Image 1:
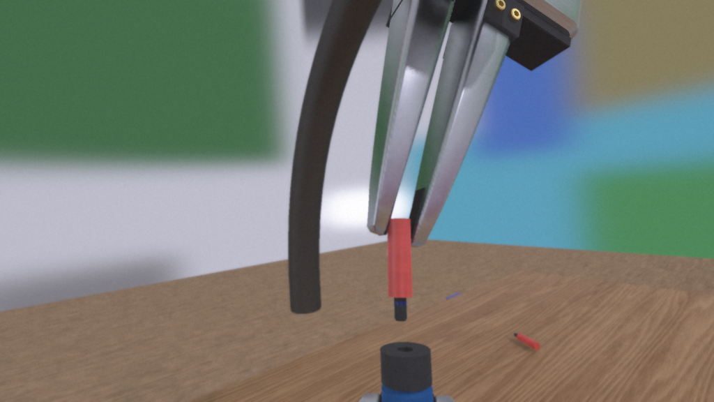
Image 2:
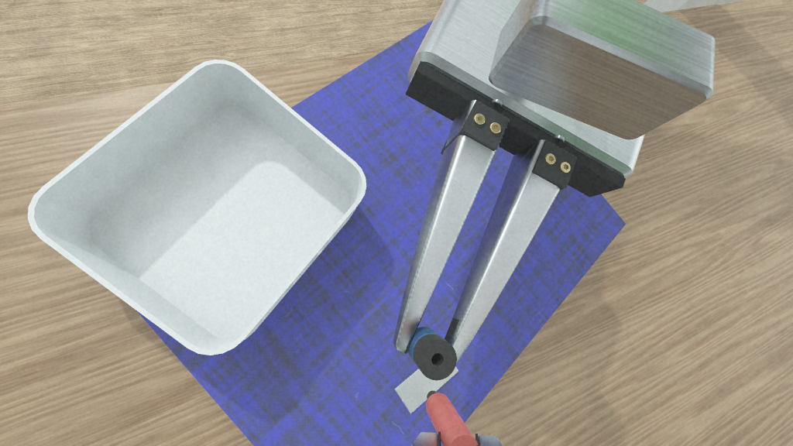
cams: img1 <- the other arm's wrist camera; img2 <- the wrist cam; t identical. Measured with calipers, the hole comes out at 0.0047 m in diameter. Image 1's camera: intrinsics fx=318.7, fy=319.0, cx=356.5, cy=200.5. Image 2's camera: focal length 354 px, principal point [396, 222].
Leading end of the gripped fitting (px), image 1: [400, 320]
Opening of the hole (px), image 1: [405, 349]
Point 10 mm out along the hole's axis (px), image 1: [403, 314]
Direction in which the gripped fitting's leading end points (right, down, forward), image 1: [0.00, 0.98, -0.18]
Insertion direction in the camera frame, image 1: [0.02, 0.99, -0.15]
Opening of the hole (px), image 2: [437, 359]
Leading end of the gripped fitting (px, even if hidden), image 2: [432, 395]
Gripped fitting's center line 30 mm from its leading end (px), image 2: [459, 442]
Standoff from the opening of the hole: 5.8 mm
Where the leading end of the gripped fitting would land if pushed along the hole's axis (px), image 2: [427, 389]
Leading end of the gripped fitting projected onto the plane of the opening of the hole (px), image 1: [401, 338]
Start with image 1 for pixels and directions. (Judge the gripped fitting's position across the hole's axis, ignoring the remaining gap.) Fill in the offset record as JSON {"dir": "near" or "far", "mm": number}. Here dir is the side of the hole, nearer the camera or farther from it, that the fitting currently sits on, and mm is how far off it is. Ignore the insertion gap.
{"dir": "far", "mm": 11.1}
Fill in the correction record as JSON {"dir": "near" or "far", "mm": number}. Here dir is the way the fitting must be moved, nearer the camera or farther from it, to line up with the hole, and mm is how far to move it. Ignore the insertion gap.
{"dir": "near", "mm": 11.1}
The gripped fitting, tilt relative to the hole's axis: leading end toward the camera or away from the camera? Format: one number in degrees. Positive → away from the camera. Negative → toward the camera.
-2
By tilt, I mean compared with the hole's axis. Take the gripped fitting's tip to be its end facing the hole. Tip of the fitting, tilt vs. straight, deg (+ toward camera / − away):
2°
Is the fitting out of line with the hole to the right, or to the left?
left
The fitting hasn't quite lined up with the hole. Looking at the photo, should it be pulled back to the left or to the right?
It should be pulled back to the right.
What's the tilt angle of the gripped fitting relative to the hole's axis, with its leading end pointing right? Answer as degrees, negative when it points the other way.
-1
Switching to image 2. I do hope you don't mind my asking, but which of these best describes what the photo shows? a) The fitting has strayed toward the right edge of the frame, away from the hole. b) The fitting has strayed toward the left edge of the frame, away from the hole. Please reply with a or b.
b
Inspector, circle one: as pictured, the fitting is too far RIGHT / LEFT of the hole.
Left
